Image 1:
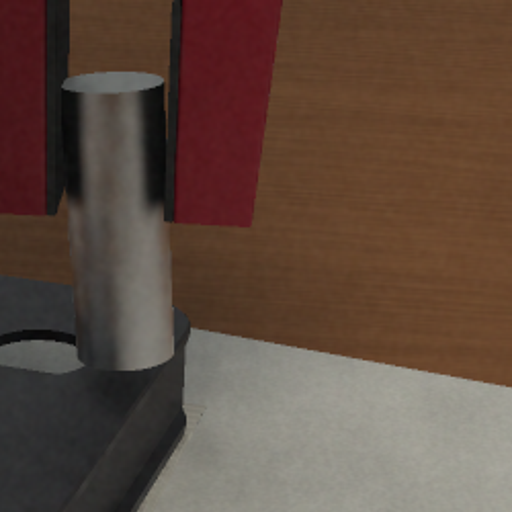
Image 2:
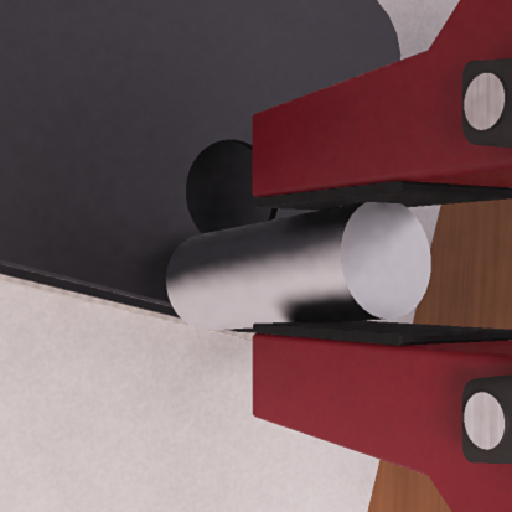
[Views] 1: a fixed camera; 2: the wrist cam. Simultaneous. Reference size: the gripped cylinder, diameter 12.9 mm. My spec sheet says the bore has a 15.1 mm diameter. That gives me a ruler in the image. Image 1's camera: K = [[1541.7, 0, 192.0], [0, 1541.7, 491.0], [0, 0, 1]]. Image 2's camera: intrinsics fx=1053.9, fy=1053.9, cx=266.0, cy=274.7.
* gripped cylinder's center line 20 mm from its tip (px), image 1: (117, 204)
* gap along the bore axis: 3.2 mm
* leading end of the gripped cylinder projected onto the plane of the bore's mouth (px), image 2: (196, 281)
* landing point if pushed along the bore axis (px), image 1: (124, 375)

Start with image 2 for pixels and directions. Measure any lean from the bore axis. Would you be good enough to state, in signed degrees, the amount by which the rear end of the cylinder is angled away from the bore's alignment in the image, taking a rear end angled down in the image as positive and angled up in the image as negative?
-4.1°

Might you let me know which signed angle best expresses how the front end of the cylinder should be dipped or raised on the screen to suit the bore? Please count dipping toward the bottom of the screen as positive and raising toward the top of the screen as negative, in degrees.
-4.1°
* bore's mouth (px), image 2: (233, 193)
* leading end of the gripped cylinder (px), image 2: (208, 282)

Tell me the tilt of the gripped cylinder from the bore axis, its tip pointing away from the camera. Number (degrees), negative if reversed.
-3.6

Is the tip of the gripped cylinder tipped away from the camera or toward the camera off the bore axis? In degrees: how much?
3.6° toward
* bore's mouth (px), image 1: (38, 351)
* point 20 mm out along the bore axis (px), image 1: (38, 210)
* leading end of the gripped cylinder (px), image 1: (125, 352)
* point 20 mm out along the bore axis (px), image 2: (317, 183)

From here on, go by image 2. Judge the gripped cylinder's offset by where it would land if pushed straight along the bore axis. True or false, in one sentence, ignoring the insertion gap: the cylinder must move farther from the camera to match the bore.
True, it must move farther from the camera.

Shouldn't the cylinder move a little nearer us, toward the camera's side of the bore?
No
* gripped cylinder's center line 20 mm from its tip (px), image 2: (299, 270)
